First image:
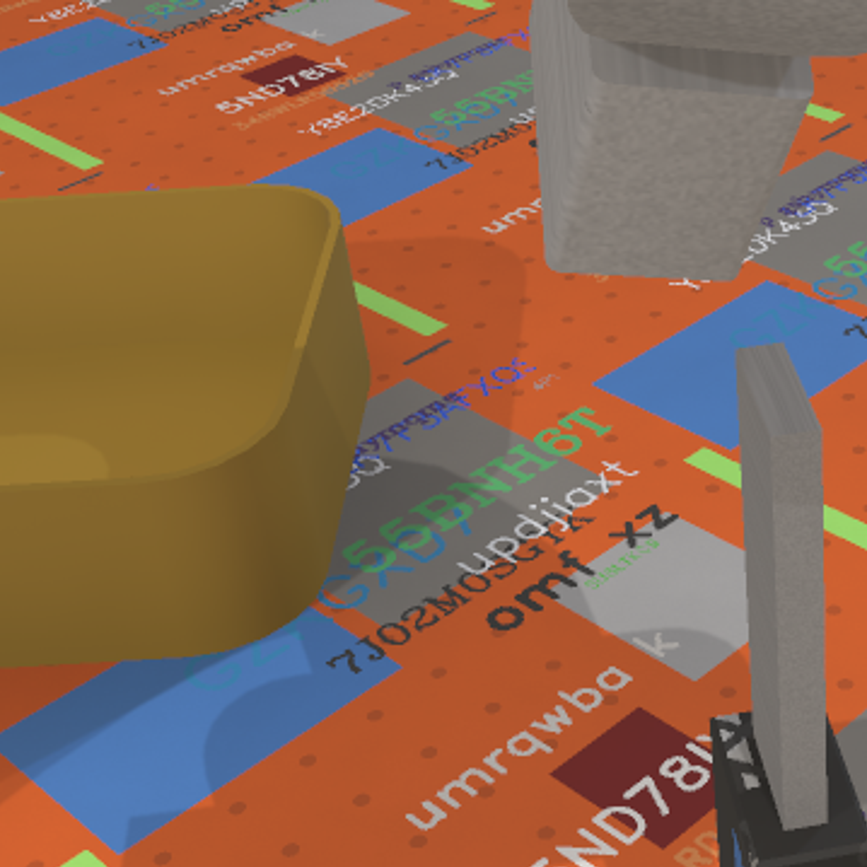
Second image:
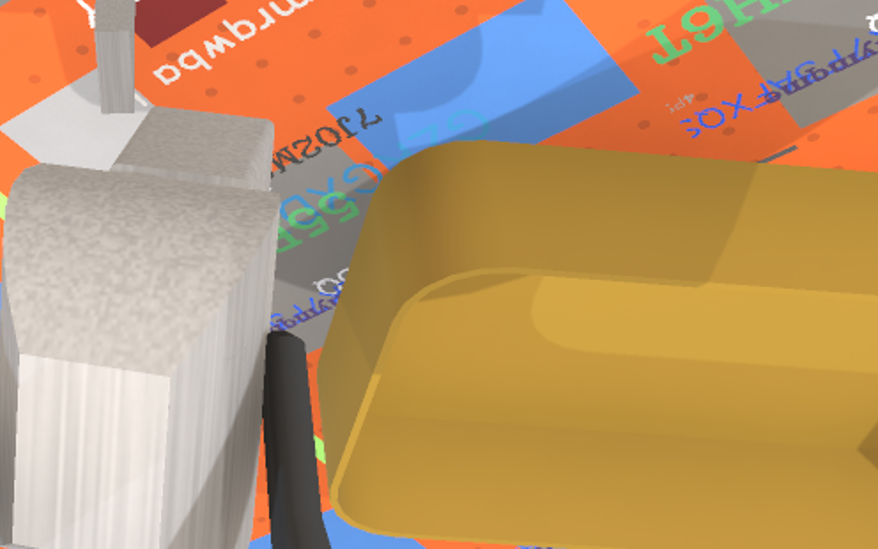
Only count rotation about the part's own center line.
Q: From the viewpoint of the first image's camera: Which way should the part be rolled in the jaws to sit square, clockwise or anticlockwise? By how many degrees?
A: anticlockwise, 3.0°
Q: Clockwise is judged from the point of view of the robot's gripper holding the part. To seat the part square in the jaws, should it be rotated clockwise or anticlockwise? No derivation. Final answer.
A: anticlockwise
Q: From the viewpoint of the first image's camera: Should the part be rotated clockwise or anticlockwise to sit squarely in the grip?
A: anticlockwise
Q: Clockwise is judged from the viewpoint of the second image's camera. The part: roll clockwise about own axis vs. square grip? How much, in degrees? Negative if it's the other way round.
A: 3.0
